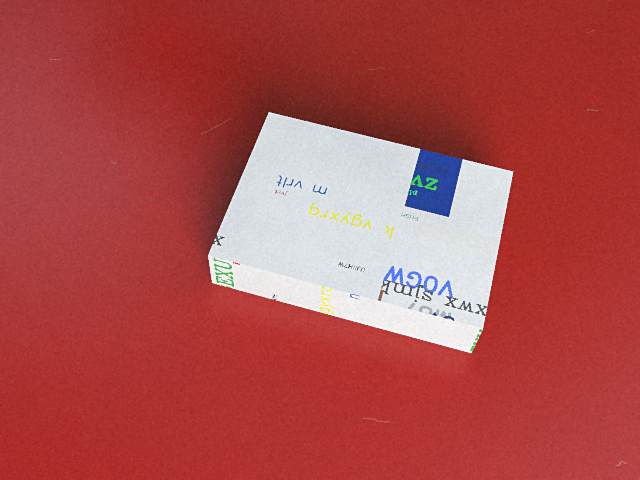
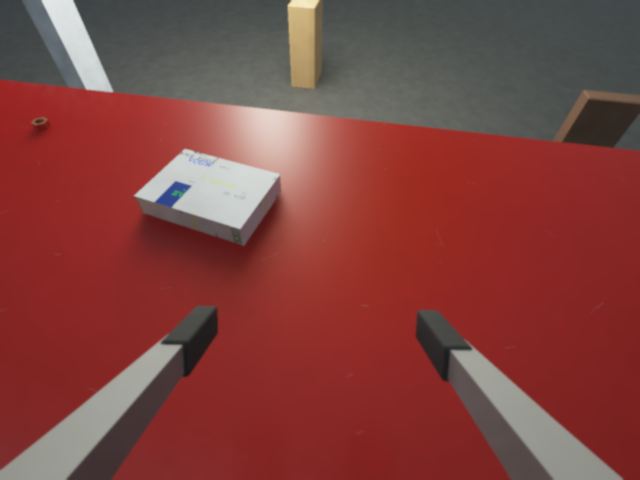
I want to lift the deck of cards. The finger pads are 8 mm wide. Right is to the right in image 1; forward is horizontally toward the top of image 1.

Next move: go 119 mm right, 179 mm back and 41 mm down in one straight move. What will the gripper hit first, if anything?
Nothing
